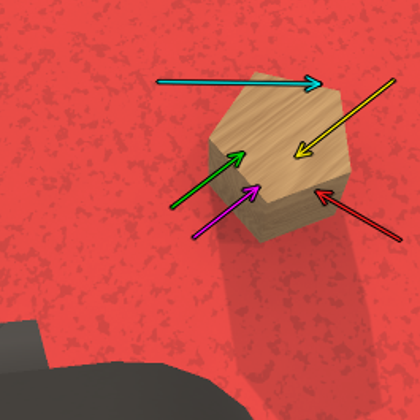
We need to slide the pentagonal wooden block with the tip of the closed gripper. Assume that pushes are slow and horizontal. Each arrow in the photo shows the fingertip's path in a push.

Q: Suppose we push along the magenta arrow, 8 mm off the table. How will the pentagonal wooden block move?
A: It slides along with almost no turn.
